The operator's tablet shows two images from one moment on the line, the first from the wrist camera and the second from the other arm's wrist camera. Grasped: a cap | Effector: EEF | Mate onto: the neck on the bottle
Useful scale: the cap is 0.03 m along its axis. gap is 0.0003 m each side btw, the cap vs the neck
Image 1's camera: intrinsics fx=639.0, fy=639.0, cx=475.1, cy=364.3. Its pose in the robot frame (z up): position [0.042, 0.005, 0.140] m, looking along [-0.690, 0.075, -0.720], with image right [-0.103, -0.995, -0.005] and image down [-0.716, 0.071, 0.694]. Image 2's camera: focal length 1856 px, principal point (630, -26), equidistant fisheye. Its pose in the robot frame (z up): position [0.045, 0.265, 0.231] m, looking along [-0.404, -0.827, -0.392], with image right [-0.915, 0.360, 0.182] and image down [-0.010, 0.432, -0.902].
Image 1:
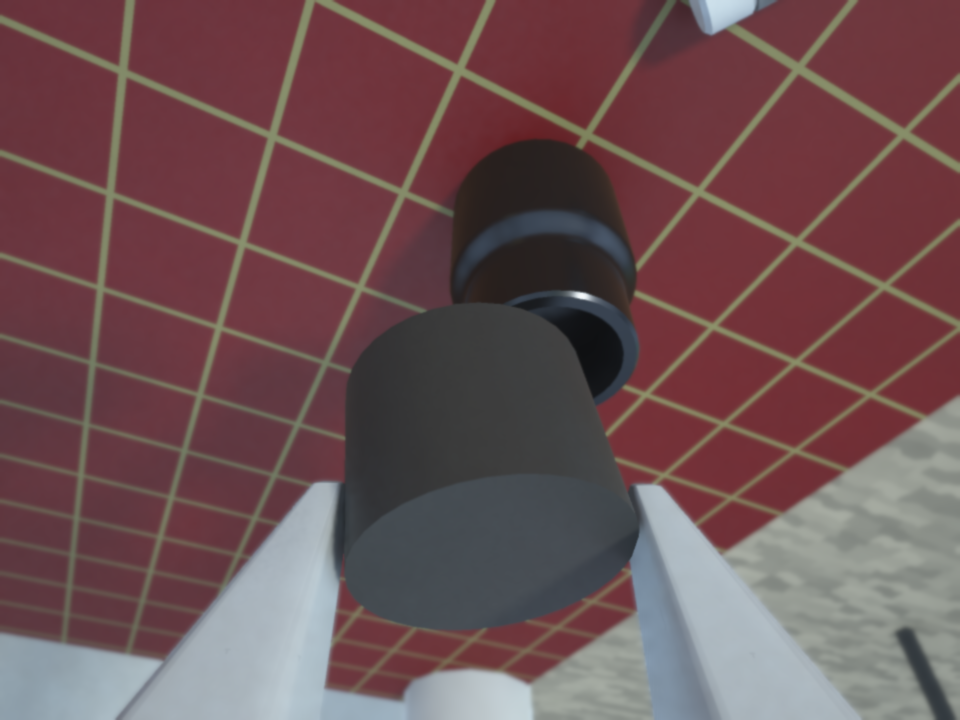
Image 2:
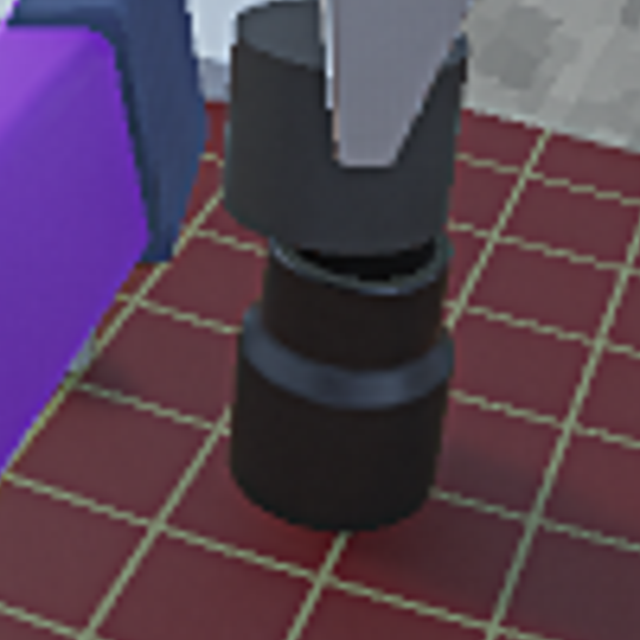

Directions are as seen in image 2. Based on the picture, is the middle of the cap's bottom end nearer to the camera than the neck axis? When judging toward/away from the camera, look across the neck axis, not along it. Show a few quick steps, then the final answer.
Image 2: leading end at (334, 206), neck at (361, 237)
Image 1: leading end at (464, 394), neck at (551, 362)
Let g be the gap along the axis, d the offset away from image 2's camera, and s the offset to the right in image 2
s ≈ -5.2 mm
In image 2 it looks 4.5 mm out along the axis: 0.84 g + 0.54 d + 0.01 s = 4.5
In image 1 it looks -14.4 mm across the axis (right is positive): 0.93 d - 0.36 s = -14.4
Solving: g = 16.7 mm, d = -17.5 mm
Final answer: yes
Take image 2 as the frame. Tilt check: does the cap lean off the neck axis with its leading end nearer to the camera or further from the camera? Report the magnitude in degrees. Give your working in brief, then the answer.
If it were straight, the cap would be seen about 58° from end-on
It's seen about 67° from end-on
Its tail end leans 67 - 58 = 9° further from the camera, so its leading end points nearer to the camera
Final answer: nearer, 9°
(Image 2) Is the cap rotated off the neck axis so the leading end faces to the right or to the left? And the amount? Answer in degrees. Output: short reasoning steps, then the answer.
Leading end at (334, 206)
10 mm back along its center line: (340, 150)
If it were straight, that would be at (341, 154)
The difference has a component of 1.7 px to the left
At about 6.13 px/mm, that's 1.7 / 6.13 = 0.3 mm
Its tail end leans asin(0.3 / 10) = 2° that way, so its leading end points to the right
Final answer: right, 2°
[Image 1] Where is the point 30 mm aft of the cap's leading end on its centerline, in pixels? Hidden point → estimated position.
(494, 562)
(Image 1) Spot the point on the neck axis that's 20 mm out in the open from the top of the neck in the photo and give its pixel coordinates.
(560, 445)
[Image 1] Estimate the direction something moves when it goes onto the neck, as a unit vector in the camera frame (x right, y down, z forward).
[0.00, -0.69, 0.72]
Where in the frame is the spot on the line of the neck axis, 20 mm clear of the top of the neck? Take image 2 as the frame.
(374, 140)
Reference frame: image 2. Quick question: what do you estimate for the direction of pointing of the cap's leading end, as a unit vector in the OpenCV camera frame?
[-0.14, 0.95, 0.26]
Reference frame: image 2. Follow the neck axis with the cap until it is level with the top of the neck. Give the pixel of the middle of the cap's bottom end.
(324, 288)
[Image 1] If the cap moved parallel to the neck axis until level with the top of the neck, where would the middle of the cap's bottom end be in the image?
(466, 327)
